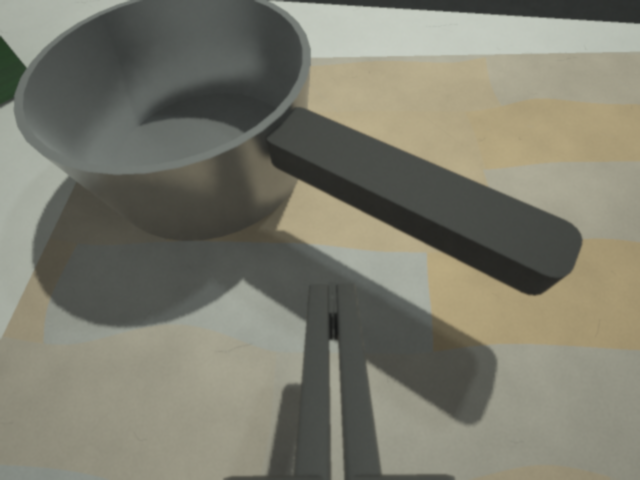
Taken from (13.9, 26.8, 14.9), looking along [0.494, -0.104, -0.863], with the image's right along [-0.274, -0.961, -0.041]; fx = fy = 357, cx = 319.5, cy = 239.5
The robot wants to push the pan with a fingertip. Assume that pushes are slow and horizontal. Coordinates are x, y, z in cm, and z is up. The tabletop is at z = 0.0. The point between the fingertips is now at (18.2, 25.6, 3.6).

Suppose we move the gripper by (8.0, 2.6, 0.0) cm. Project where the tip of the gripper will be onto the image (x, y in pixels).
(221, 145)

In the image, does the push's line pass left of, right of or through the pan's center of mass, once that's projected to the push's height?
Through it

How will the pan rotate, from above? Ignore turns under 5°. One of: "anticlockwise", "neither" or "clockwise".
neither

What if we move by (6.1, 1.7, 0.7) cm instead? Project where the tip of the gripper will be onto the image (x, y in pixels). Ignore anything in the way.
(246, 160)

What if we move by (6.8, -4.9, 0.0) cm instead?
(393, 126)

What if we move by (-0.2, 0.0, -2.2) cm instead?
(334, 321)

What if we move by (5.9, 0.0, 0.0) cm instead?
(291, 167)

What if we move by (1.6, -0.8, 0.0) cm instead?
(341, 248)

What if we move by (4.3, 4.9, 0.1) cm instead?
(175, 226)

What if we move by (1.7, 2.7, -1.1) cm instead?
(252, 284)
